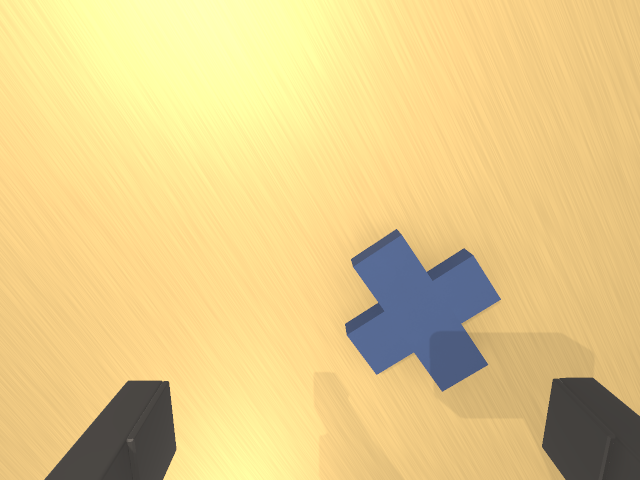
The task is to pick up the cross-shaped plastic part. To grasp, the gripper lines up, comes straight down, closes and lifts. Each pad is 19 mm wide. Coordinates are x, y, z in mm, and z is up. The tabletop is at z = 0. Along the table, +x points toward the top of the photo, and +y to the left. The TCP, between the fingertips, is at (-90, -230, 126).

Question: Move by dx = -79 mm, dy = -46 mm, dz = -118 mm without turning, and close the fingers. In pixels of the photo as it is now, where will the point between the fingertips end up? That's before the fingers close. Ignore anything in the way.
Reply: (416, 394)

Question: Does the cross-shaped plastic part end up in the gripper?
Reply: No

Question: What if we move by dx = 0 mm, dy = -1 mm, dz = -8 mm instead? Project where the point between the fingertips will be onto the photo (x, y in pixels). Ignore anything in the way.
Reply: (361, 393)

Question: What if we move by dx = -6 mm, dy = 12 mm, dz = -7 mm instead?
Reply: (312, 414)

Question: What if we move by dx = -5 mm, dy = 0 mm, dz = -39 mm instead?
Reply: (347, 349)

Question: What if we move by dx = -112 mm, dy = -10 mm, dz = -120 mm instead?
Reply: (352, 440)

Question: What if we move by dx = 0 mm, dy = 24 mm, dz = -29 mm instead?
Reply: (271, 352)

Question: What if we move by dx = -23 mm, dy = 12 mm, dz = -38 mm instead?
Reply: (311, 397)
